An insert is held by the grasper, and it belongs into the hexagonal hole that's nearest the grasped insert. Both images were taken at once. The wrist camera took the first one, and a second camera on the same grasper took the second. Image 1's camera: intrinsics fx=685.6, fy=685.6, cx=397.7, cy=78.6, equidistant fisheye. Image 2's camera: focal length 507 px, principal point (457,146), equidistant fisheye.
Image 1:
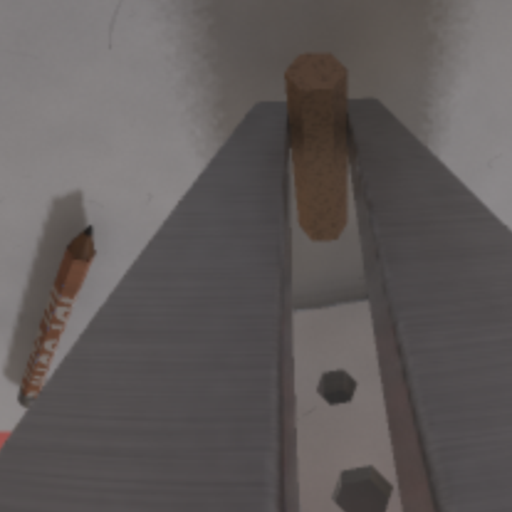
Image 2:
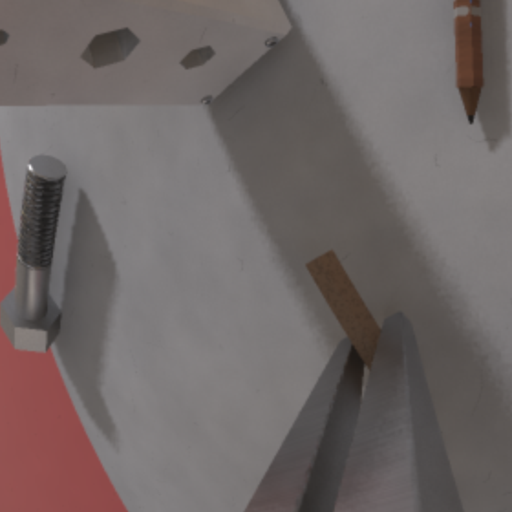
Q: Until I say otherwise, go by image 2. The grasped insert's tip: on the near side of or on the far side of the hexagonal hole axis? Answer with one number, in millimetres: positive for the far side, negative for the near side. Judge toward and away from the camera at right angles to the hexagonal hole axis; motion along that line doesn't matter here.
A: +7.8

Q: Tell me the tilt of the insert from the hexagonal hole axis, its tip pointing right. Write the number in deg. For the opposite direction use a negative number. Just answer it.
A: -1

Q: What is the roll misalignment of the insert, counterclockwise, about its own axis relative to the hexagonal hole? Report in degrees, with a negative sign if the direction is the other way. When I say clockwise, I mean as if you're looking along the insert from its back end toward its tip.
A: -7

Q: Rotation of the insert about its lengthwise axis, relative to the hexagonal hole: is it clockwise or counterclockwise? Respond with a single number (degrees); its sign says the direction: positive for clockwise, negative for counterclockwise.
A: +7

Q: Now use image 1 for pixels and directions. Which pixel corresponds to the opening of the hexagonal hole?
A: (336,387)

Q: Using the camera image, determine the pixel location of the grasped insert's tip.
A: (323,223)

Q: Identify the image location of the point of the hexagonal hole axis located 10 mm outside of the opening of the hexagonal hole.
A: (336,372)

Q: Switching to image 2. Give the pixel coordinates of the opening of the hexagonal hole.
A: (197,57)

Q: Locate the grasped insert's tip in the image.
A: (318,257)

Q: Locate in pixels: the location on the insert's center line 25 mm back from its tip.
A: (367,338)

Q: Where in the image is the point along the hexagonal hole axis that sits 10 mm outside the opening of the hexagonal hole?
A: (210,88)

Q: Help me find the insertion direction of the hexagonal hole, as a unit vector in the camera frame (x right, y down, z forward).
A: [-0.50, -0.86, 0.10]

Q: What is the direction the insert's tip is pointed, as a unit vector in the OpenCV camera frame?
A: [-0.51, -0.85, 0.09]

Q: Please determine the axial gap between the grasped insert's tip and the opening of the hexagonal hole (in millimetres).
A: 62.6 mm

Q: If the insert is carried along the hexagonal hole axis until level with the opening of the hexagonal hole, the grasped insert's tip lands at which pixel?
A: (221,60)

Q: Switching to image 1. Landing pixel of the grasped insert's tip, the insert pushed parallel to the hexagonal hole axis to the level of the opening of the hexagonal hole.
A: (328,354)
